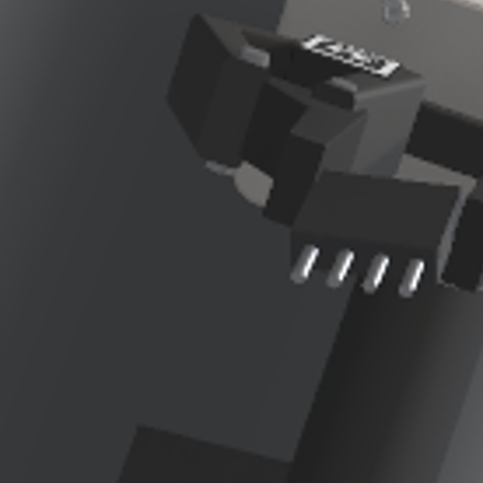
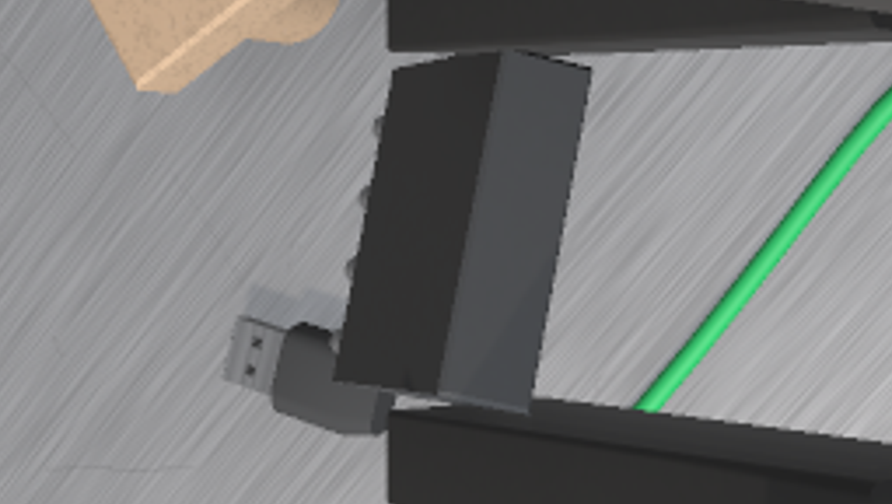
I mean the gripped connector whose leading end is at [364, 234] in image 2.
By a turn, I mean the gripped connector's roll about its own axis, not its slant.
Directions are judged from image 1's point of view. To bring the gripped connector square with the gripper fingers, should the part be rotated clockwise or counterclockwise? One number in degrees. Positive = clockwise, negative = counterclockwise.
+13

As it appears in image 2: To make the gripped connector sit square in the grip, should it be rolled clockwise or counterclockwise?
counterclockwise

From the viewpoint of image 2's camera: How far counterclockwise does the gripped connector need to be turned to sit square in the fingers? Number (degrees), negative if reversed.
+13

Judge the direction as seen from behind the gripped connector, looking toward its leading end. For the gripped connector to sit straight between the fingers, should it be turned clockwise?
no
